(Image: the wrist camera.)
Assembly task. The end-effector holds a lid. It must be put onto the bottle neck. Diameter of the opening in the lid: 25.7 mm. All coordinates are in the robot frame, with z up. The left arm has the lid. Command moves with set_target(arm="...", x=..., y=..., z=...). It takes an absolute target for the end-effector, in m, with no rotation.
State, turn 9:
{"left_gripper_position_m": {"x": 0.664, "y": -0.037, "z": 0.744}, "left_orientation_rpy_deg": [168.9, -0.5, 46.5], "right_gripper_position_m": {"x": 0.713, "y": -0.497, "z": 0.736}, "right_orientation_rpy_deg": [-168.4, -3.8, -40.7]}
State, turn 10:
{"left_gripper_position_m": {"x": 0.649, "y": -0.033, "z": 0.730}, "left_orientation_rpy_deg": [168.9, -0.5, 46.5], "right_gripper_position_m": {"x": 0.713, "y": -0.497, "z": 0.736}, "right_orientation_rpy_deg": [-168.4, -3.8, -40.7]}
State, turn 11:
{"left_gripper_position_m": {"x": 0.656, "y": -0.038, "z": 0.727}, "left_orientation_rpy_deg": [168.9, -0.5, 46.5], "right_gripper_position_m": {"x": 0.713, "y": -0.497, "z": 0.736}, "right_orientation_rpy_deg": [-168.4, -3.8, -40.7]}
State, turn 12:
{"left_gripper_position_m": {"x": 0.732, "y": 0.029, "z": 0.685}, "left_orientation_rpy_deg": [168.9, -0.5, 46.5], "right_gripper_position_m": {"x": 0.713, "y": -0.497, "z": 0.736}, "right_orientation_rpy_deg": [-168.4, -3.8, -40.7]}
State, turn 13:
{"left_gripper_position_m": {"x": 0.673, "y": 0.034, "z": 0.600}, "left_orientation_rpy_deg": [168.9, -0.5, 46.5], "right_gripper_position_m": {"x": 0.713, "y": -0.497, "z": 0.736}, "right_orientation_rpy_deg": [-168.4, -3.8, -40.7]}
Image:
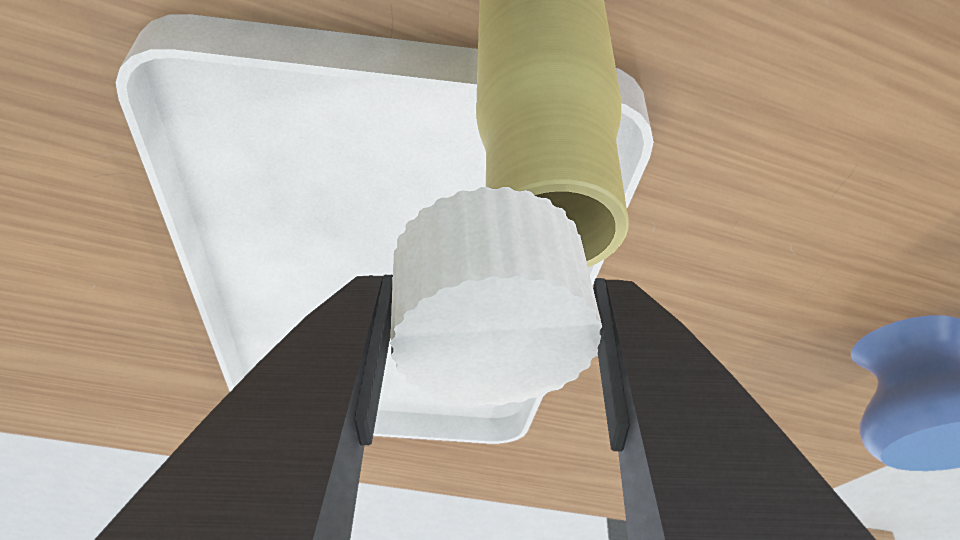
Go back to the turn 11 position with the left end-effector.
set_target(arm="left", x=0.656, y=-0.038, z=0.727)
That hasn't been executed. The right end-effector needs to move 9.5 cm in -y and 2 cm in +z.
set_target(arm="right", x=0.713, y=-0.592, z=0.756)
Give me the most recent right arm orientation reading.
[-168.4, -3.8, -40.7]
